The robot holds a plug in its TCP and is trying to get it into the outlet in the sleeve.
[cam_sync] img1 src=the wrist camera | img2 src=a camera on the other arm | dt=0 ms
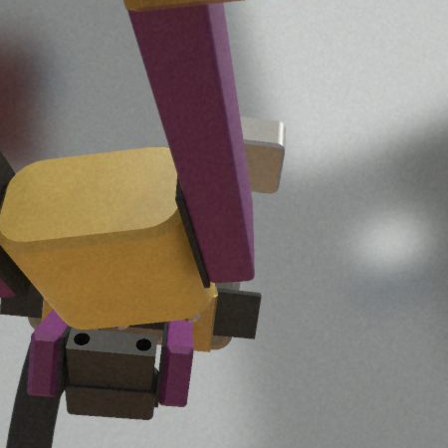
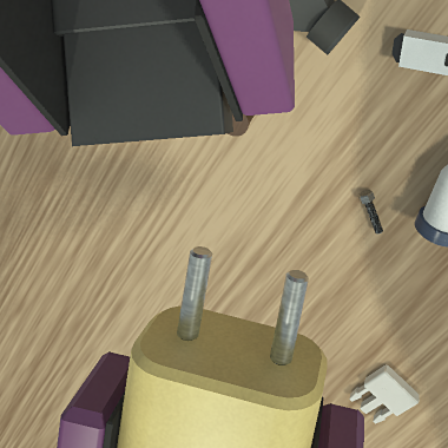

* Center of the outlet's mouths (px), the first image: (113, 341)
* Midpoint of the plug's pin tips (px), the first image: (157, 319)
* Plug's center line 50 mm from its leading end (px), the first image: (94, 198)
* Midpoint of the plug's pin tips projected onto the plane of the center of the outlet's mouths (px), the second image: (238, 130)
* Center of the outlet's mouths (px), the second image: (154, 138)
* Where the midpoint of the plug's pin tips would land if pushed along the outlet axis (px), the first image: (152, 372)
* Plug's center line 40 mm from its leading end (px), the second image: (216, 441)
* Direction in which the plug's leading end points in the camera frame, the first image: [0.10, 0.57, 0.82]
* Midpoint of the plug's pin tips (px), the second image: (249, 262)
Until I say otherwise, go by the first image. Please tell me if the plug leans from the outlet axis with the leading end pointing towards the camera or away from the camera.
Away
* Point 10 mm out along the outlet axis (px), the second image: (159, 195)
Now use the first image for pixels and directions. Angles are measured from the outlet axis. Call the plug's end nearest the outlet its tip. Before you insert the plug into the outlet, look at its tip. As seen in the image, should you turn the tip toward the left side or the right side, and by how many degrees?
The left side, 17.3 degrees
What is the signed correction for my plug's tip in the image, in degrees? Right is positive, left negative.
-17.3°
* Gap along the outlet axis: 25 mm
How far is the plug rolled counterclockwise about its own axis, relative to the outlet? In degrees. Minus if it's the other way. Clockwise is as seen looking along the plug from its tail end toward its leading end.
2.8
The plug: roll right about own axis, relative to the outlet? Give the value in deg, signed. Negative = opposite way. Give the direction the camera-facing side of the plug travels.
2.8
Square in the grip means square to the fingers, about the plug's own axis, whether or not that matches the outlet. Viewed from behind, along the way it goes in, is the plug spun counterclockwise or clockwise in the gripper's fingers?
counterclockwise
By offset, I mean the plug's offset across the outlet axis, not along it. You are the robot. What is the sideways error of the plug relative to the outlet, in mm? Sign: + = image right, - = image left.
+12 mm
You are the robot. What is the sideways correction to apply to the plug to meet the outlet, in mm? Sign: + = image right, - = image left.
-12 mm
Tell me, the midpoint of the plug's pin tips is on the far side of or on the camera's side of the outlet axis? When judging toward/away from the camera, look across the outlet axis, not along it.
Camera's side
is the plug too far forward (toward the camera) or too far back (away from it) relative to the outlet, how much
too far forward, 11 mm
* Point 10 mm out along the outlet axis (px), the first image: (113, 321)
